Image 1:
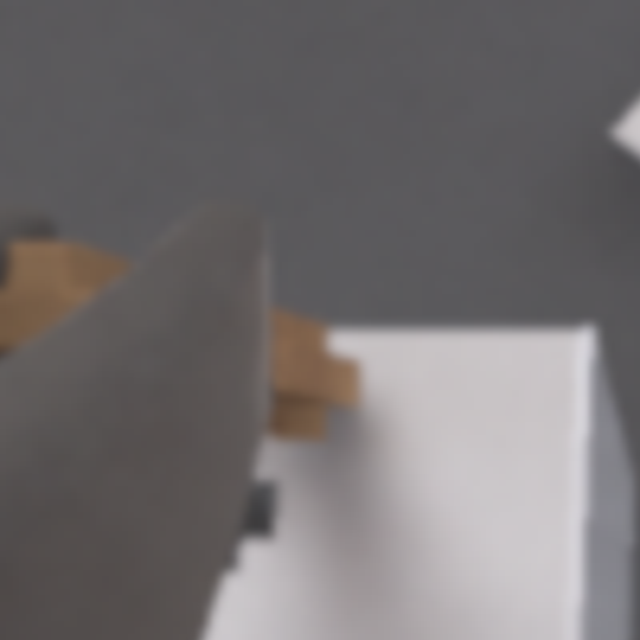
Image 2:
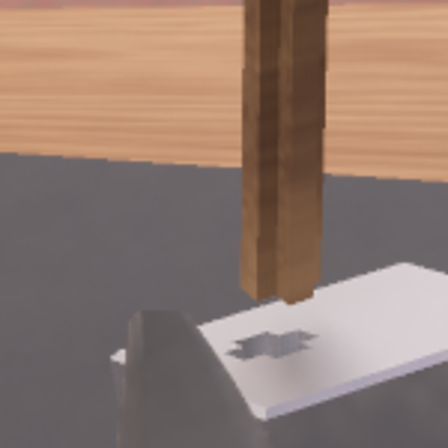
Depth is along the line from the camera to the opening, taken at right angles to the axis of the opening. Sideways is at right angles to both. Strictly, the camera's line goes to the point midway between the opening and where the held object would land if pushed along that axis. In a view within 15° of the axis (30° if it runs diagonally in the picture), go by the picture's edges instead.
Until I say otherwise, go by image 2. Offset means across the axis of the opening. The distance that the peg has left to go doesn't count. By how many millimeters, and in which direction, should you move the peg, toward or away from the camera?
11 mm toward the camera
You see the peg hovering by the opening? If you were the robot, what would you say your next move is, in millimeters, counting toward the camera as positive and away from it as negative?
+11 mm
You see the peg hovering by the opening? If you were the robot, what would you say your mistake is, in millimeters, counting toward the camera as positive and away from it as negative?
-11 mm
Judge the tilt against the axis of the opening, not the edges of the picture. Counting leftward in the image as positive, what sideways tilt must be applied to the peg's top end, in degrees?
8°
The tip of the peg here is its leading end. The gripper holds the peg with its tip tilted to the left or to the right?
The tip is tilted to the left.
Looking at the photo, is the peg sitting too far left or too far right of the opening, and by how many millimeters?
Too far right, 2 mm
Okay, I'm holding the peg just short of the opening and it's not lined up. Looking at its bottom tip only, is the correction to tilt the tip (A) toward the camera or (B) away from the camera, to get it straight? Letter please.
A
